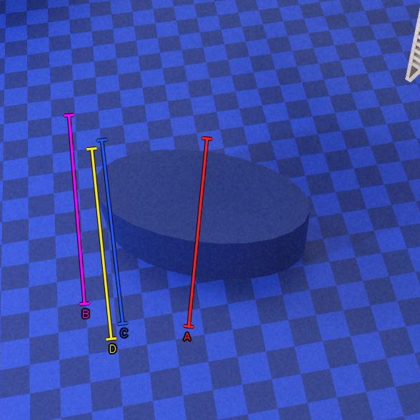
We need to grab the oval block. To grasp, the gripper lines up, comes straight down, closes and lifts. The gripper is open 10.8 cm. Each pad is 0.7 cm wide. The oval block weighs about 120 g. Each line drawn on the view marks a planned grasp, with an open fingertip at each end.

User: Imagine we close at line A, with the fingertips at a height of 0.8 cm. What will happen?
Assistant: It's held firmly, and lifts cleanly.
